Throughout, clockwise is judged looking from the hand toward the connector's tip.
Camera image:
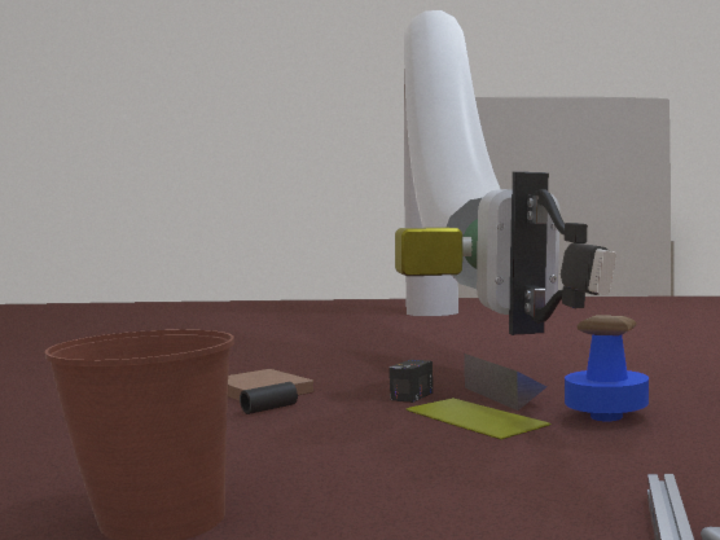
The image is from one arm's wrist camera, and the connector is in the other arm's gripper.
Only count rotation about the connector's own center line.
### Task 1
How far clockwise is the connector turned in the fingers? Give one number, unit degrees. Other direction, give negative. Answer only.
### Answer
-10
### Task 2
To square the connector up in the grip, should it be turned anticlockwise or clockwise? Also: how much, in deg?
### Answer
clockwise, 10°
